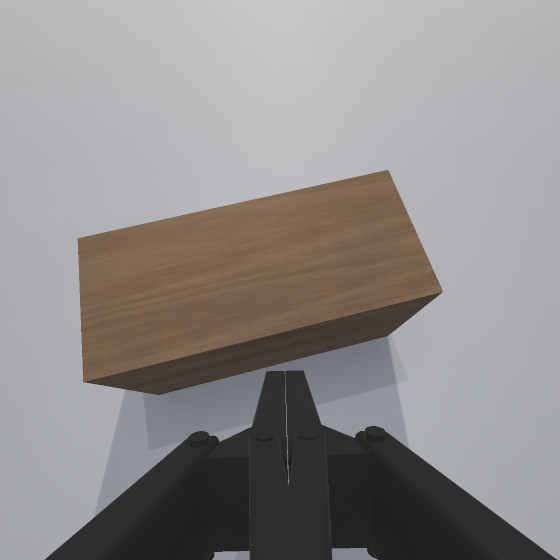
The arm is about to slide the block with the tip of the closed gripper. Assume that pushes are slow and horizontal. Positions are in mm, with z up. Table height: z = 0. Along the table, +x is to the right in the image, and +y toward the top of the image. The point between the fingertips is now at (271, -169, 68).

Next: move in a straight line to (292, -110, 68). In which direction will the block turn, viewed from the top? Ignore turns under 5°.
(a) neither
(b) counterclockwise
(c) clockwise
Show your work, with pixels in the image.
The push goes from (285, 398) to (331, 257).
In the image, it goes mostly up.
The center of mass is at (259, 295). Projected to the push's height, it's at (255, 274).
The push's line passes right of the center of mass.
Pushing up, right of the center of mass, turns it counterclockwise.
Answer: b

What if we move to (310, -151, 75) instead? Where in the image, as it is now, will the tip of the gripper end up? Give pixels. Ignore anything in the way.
(387, 348)

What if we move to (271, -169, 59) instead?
(285, 399)

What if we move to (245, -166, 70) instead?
(219, 389)

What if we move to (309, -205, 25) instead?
(370, 485)

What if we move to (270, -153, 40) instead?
(284, 366)

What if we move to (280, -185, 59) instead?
(310, 440)

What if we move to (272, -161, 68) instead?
(288, 376)
